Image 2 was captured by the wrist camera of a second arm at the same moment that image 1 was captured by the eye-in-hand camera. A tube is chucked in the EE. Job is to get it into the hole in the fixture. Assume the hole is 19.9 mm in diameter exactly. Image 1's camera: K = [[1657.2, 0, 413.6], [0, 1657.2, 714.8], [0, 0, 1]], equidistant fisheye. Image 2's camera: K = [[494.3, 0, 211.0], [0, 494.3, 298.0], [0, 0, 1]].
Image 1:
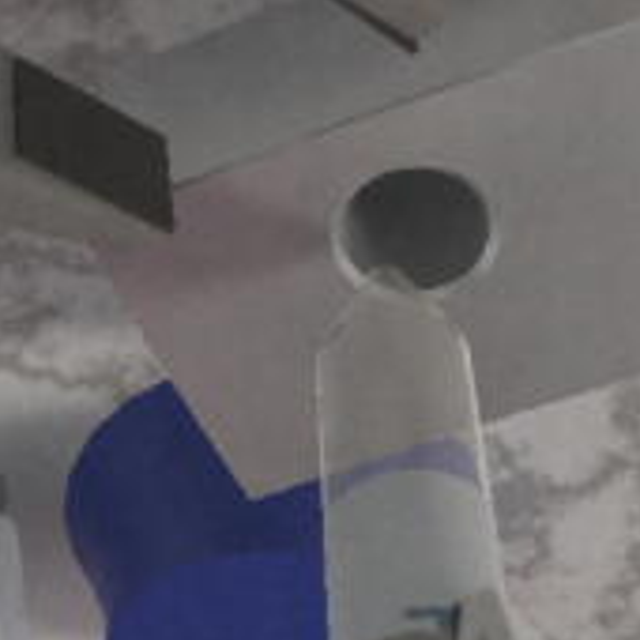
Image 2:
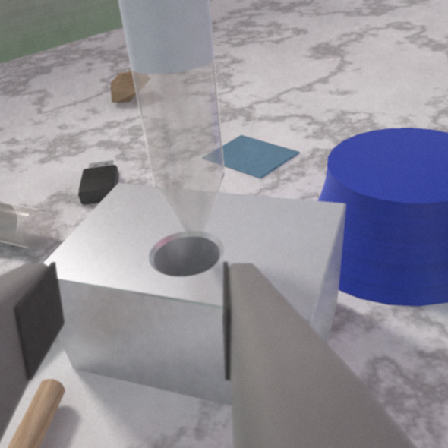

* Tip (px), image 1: (384, 279)
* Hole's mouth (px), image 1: (415, 236)
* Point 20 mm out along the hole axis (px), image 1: (421, 326)
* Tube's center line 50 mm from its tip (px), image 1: (413, 566)
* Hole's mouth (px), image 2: (186, 252)
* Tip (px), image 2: (196, 232)
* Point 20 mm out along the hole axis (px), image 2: (176, 192)
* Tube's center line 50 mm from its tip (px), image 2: (169, 35)
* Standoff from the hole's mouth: 7.9 mm
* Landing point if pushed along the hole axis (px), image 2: (199, 255)
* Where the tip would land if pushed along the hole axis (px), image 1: (383, 245)
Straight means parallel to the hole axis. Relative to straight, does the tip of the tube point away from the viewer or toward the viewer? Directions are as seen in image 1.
toward
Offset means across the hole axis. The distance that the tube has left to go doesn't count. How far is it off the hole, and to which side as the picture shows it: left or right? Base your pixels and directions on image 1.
4.3 mm to the left
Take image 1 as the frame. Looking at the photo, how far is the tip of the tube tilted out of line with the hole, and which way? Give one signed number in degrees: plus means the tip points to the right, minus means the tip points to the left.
-2°
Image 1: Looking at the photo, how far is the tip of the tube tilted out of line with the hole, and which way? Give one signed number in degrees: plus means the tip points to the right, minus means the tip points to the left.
-2°
